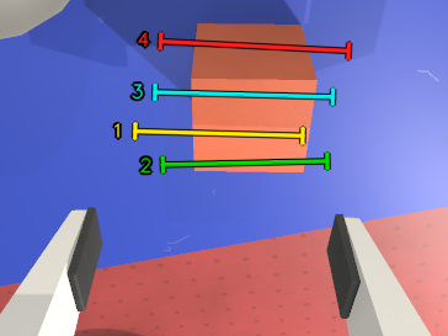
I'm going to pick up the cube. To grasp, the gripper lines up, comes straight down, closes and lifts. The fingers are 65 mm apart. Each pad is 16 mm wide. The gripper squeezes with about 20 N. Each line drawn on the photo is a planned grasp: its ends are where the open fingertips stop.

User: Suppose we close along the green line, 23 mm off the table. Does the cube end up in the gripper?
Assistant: No
